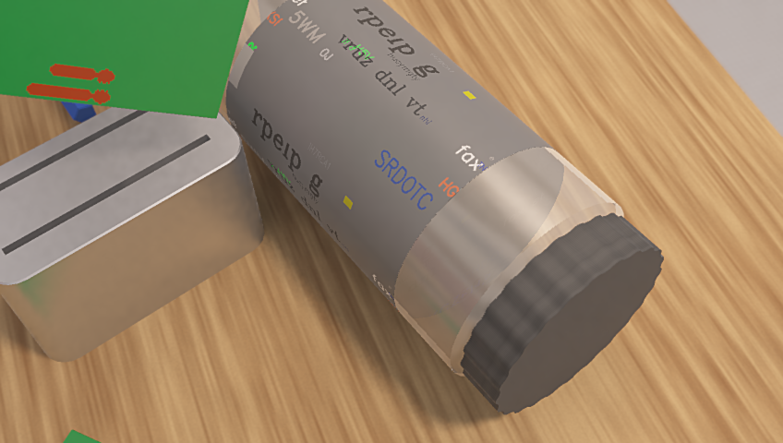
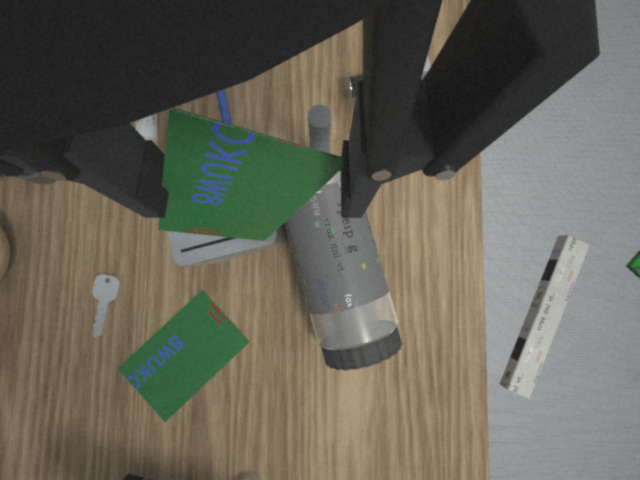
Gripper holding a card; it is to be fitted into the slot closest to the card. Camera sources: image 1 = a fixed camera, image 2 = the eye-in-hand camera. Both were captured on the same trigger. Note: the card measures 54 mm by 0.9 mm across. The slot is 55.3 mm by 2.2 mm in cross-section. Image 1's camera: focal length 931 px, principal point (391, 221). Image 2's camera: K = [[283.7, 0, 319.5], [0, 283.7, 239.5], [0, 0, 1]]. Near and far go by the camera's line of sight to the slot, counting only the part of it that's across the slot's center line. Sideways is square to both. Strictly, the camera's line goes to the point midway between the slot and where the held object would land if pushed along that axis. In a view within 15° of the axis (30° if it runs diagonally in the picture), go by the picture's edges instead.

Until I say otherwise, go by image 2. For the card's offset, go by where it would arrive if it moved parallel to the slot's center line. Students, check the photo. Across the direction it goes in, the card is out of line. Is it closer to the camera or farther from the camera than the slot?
Closer
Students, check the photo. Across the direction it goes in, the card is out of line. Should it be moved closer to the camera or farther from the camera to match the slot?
Farther
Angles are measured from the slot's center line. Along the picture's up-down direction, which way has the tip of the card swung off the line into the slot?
Downward
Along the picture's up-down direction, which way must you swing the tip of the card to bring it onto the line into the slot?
Upward
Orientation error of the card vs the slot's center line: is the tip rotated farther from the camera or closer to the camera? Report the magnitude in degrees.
27.9° farther
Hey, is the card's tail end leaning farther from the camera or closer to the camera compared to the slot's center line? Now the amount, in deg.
27.9° closer
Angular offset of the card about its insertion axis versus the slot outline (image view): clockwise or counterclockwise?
clockwise
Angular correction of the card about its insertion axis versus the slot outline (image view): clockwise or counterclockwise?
counterclockwise
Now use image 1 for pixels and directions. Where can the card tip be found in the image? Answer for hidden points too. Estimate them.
(98, 105)
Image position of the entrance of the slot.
(110, 192)
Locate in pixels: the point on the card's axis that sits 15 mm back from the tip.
(112, 41)
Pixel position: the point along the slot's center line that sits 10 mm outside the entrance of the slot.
(98, 166)
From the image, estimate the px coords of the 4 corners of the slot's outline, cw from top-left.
(2, 248), (205, 134), (210, 139), (6, 254)
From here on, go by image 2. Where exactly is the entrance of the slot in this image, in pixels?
(223, 240)
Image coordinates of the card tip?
(215, 235)
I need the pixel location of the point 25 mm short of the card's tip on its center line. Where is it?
(226, 217)
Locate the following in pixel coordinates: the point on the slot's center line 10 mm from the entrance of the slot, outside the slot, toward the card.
(217, 239)
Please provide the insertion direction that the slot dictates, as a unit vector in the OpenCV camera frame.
[0.00, 0.06, 1.00]
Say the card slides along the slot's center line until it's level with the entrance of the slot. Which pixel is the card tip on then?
(231, 238)
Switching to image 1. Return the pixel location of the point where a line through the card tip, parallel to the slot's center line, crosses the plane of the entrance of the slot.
(131, 181)
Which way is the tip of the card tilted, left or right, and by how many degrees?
Left, 31.1 degrees
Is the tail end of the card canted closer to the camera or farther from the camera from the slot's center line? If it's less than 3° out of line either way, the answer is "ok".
Farther
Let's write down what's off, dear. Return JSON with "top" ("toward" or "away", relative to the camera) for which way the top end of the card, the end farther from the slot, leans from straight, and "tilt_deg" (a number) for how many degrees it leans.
{"top": "away", "tilt_deg": 15.0}
